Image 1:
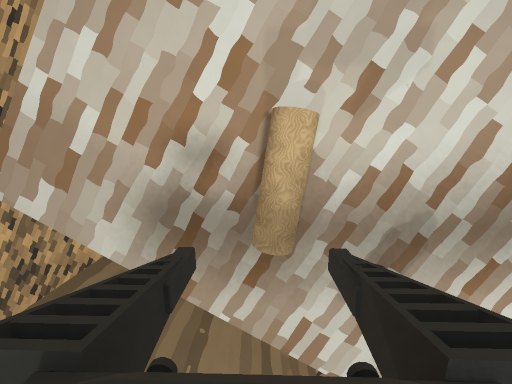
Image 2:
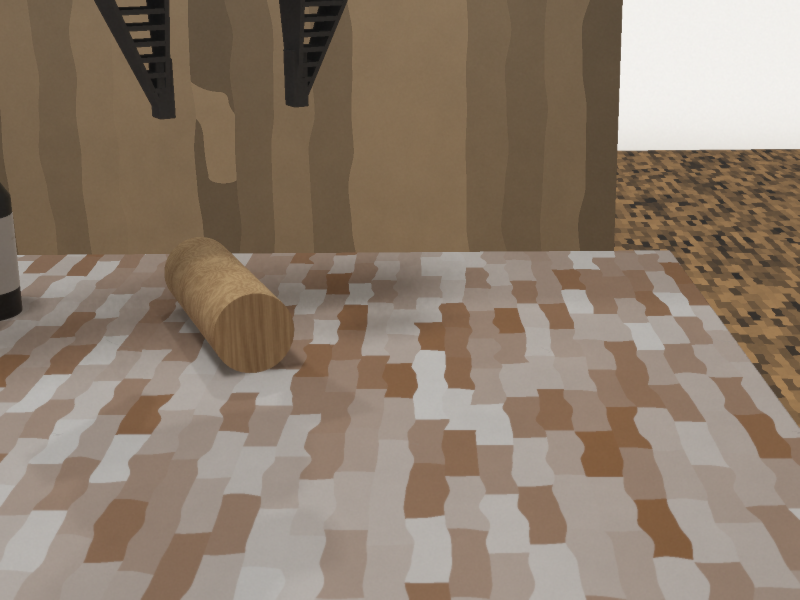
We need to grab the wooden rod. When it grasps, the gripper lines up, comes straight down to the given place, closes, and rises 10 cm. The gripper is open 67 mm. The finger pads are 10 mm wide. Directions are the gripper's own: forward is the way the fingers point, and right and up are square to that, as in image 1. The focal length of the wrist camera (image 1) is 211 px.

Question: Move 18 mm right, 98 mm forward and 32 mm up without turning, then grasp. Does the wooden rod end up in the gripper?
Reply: Yes

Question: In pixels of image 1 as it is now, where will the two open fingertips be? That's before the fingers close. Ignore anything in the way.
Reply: (244, 173) and (317, 173)

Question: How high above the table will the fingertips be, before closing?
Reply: 18 mm
